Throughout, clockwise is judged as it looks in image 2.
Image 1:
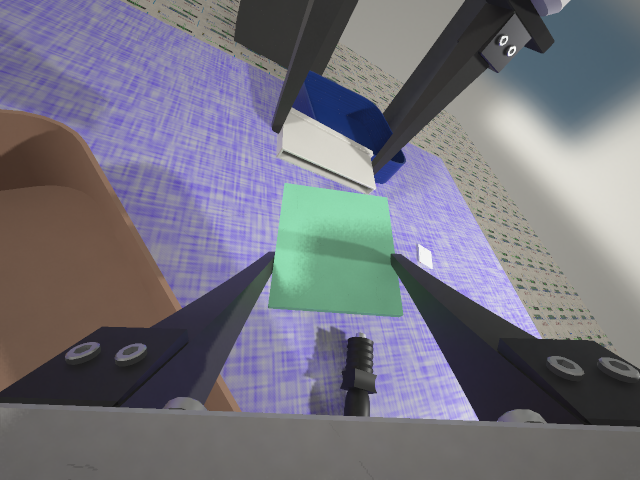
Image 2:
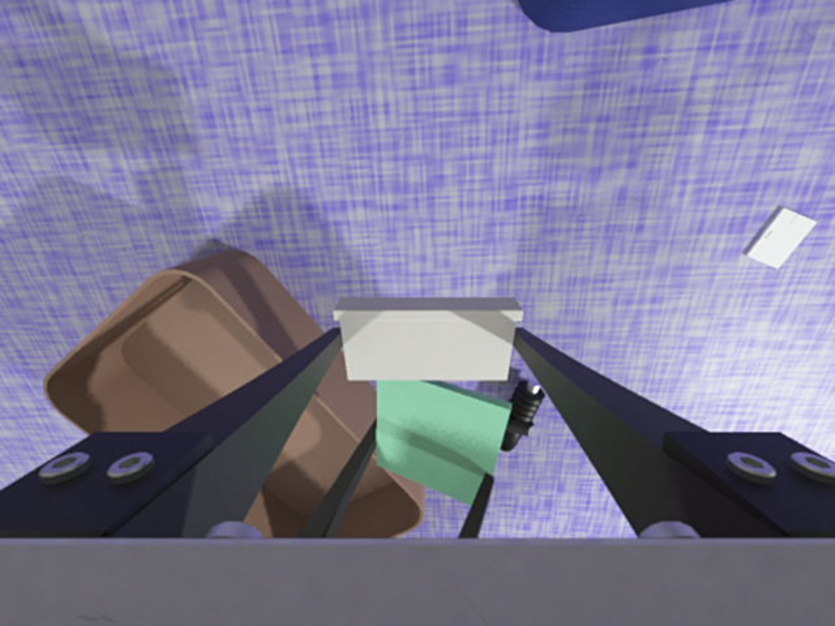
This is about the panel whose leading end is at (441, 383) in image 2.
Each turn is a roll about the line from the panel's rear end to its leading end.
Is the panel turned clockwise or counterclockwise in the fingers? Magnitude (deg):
Counterclockwise, 11 degrees

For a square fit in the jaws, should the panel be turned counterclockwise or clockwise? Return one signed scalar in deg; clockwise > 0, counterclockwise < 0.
11
